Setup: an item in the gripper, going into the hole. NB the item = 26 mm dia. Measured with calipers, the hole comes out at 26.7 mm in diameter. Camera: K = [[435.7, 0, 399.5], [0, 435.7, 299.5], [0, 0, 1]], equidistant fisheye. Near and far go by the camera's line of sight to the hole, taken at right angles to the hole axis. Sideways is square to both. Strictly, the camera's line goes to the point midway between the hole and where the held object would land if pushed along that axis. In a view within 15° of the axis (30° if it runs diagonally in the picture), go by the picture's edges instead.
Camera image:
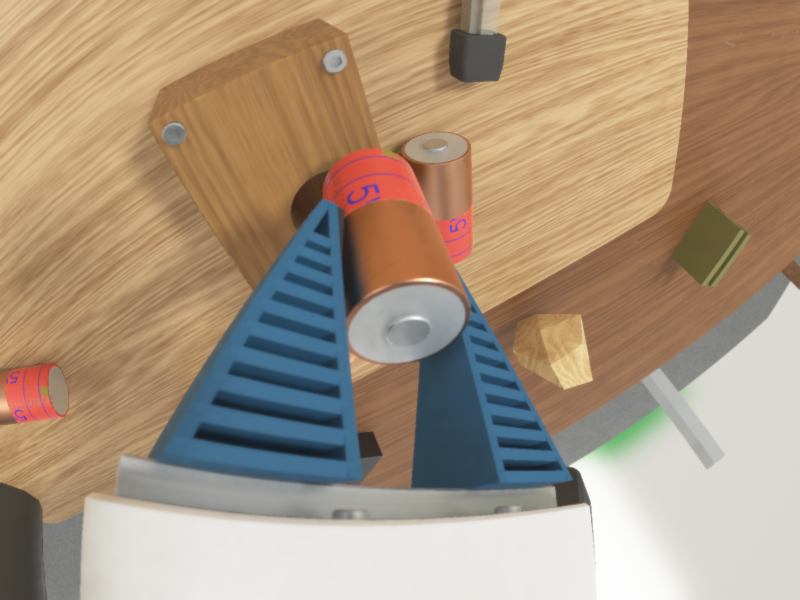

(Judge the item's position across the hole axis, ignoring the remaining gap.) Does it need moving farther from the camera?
Yes.
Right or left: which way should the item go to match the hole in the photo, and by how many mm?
Left, 12 mm
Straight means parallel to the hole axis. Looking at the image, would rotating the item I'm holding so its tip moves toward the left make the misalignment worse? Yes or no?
No
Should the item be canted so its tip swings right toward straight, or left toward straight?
Left
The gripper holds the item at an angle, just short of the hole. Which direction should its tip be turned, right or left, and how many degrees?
Left, 10 degrees
